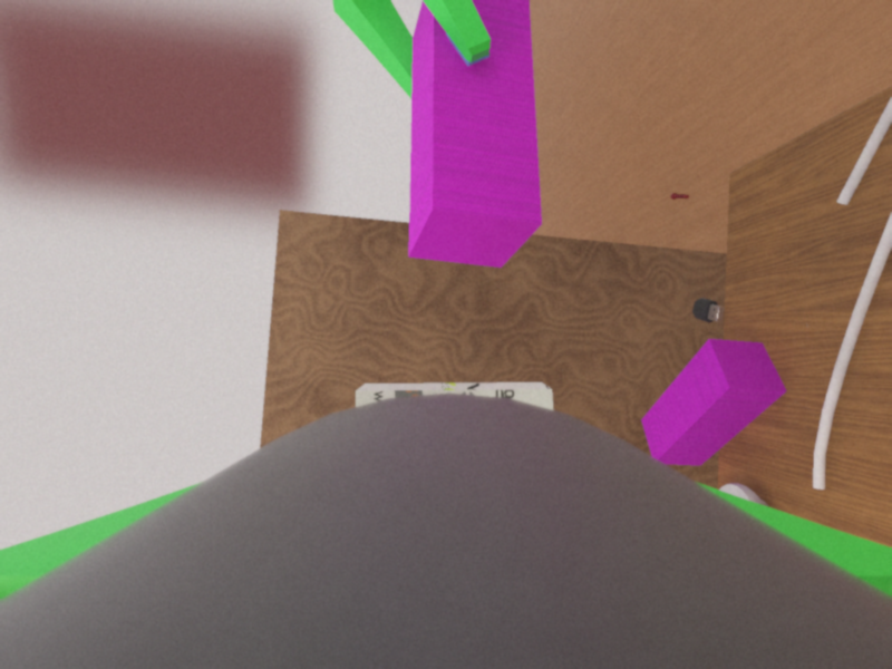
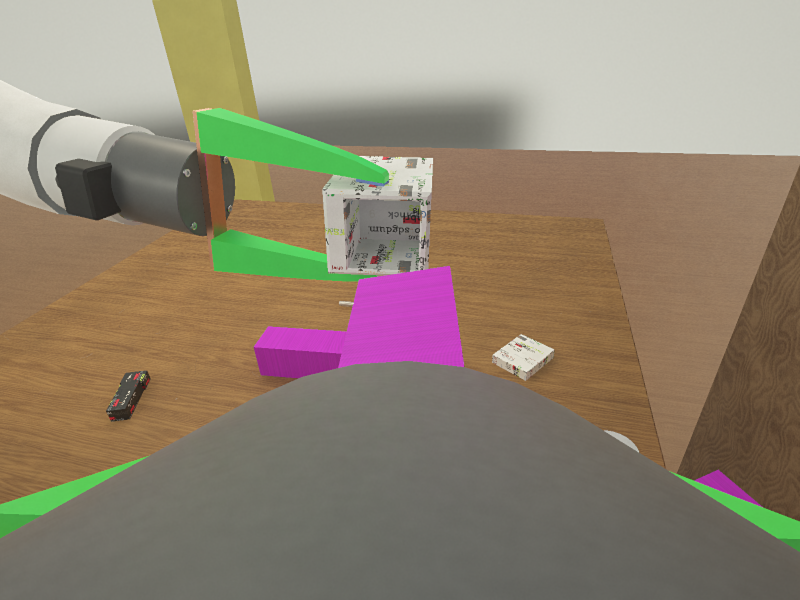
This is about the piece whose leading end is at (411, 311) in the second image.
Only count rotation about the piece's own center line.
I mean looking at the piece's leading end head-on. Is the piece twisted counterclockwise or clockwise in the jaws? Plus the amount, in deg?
Clockwise, 11 degrees

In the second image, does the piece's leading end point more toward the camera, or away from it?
Away

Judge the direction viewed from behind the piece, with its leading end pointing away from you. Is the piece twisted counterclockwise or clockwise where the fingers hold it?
Counterclockwise

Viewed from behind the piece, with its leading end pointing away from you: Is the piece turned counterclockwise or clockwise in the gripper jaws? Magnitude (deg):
Counterclockwise, 11 degrees

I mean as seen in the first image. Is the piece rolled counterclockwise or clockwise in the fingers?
Clockwise
